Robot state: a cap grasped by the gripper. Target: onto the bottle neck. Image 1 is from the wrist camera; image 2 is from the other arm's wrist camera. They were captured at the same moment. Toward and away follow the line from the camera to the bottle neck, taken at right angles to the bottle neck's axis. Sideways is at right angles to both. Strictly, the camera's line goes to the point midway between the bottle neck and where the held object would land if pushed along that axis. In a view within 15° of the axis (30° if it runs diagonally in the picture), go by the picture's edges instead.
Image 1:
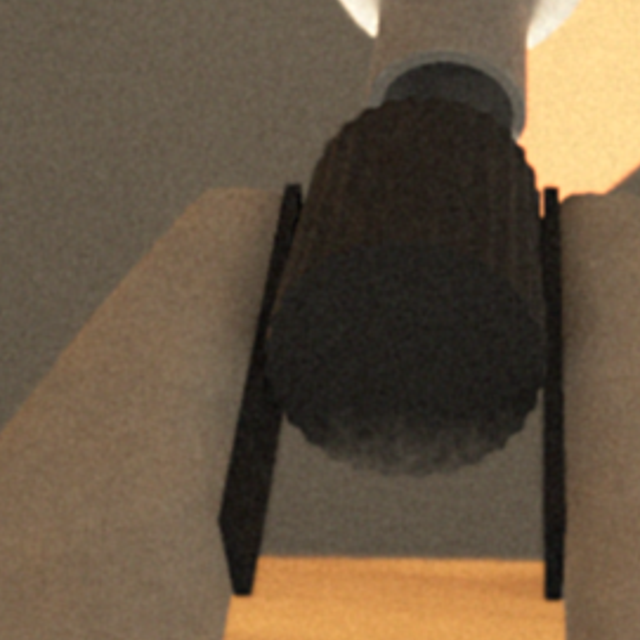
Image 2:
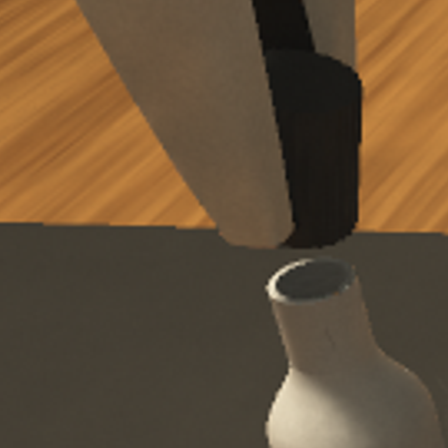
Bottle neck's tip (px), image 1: (446, 115)
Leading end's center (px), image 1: (425, 201)
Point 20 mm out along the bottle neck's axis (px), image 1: (434, 282)
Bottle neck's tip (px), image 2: (311, 279)
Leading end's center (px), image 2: (296, 215)
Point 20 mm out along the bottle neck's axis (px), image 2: (279, 165)
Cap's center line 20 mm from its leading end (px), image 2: (297, 100)
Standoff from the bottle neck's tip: 0.0109 m
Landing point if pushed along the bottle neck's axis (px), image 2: (313, 275)
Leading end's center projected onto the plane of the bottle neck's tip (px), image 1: (432, 115)
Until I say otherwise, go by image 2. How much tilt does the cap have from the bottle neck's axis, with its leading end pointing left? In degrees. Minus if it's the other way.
+13
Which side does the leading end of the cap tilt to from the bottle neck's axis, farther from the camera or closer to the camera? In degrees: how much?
Farther, 8°
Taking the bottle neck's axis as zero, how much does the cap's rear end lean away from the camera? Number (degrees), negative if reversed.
-8
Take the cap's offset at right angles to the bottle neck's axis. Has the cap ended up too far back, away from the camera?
Yes
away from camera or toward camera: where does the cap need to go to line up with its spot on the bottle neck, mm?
toward camera, 1.1 mm
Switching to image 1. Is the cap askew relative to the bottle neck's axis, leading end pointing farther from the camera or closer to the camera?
Farther
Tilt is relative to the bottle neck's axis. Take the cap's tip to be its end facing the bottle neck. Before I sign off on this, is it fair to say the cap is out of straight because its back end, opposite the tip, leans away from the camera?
No
